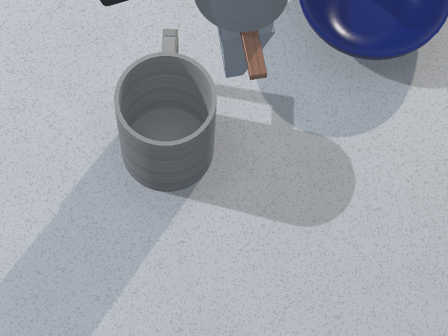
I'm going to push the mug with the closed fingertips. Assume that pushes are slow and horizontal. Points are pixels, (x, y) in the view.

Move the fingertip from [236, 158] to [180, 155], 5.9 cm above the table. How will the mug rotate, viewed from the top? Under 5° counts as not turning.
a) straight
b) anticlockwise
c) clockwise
c
